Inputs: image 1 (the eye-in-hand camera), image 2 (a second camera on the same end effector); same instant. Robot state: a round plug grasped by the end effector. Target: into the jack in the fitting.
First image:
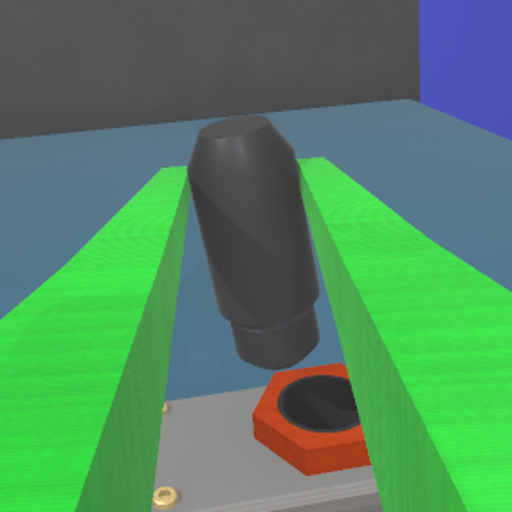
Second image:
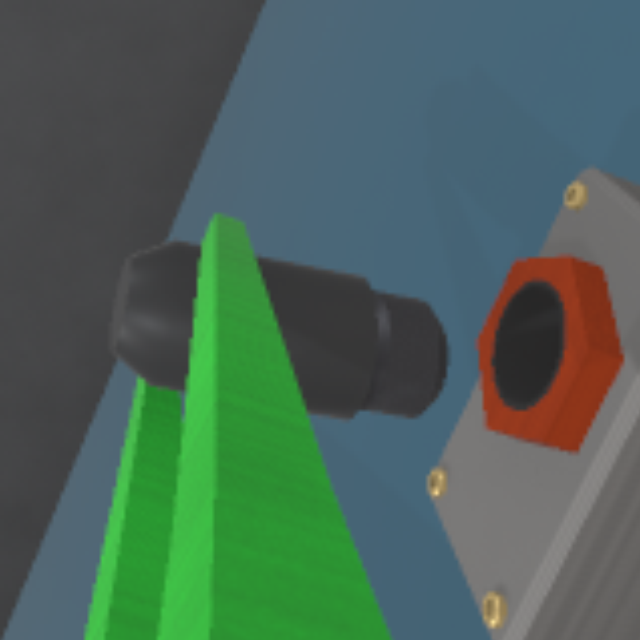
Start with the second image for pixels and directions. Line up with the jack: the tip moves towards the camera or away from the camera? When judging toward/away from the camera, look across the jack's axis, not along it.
towards

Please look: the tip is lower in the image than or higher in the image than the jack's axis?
lower

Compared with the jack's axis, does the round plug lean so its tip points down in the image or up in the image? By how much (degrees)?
7.9 degrees up

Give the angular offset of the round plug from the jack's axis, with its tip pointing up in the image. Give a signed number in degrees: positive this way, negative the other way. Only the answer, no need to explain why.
7.9

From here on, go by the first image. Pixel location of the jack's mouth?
(324, 402)

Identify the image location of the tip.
(279, 351)

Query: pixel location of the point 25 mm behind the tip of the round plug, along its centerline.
(259, 250)

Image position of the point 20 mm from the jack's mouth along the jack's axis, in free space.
(320, 320)

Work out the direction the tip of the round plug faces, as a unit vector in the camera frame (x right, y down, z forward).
[0.20, 0.95, 0.23]

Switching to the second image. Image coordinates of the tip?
(431, 360)

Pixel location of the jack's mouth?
(527, 343)

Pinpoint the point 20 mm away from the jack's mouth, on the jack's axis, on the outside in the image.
(418, 305)

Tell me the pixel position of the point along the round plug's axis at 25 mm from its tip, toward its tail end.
(288, 334)

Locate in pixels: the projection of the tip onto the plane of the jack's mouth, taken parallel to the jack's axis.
(500, 384)

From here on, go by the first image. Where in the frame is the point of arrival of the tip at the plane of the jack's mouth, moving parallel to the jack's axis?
(282, 403)

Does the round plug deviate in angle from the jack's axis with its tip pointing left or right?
right

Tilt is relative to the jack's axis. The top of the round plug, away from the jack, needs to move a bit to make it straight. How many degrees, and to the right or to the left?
7.3° to the right
